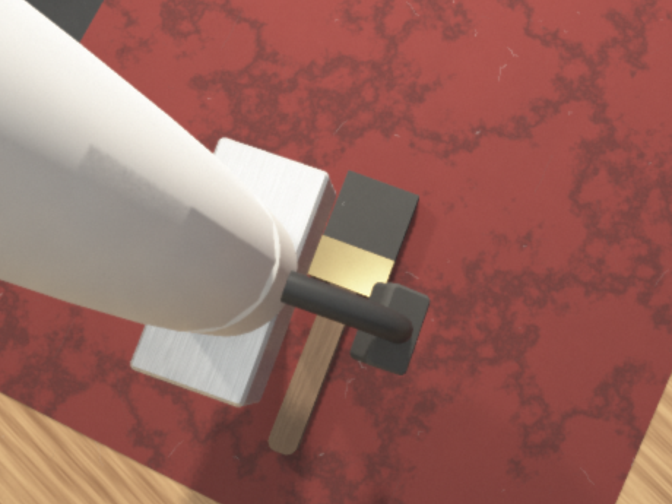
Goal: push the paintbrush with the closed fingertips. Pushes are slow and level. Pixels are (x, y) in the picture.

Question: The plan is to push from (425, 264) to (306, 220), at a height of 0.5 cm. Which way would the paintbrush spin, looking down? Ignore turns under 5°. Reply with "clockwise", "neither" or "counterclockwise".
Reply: counterclockwise
